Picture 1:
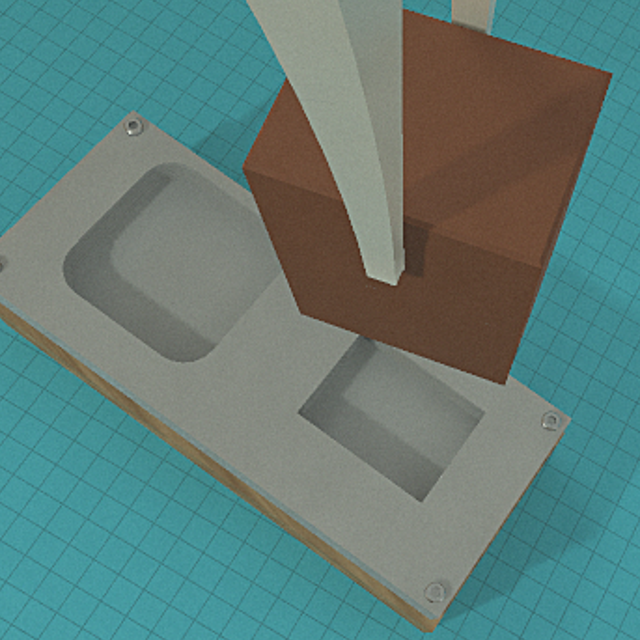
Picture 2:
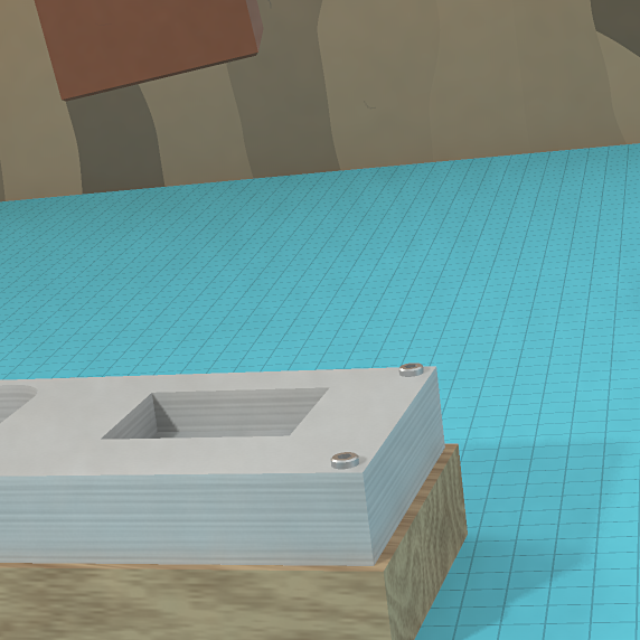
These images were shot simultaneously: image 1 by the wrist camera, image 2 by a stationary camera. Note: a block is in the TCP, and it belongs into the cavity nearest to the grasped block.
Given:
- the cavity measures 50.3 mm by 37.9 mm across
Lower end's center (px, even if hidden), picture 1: (429, 280)
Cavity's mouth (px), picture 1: (392, 412)
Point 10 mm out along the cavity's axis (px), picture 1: (395, 404)
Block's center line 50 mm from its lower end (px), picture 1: (430, 162)
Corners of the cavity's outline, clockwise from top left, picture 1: (365, 326), (486, 412), (421, 503), (296, 412)
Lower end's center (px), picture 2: (166, 66)
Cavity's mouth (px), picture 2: (216, 413)
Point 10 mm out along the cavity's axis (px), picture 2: (211, 376)
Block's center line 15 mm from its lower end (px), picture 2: (151, 7)
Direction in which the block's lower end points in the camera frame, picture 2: [0.25, 0.93, 0.28]
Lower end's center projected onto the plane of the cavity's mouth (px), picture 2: (213, 404)
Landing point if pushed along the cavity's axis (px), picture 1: (397, 390)
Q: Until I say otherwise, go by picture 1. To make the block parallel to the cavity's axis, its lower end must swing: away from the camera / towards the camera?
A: Towards
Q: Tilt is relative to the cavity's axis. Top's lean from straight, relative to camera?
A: 2.3° toward the camera.
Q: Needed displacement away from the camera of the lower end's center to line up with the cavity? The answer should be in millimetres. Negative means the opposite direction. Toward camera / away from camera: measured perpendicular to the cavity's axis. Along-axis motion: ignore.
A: -7.7
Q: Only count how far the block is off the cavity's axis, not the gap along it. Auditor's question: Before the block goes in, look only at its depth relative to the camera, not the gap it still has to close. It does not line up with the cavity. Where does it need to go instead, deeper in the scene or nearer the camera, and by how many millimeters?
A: Nearer the camera, 7.7 mm
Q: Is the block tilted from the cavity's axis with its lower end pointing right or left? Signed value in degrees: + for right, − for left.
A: +6.4
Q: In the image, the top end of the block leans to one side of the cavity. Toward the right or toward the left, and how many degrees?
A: Toward the left, 6.4°
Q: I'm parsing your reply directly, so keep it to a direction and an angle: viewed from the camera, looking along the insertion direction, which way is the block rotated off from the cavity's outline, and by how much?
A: counterclockwise 14.6°
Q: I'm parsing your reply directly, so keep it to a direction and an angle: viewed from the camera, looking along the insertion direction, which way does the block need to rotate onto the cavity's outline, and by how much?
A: clockwise 14.6°
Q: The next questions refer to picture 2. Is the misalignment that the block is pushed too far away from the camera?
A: Yes
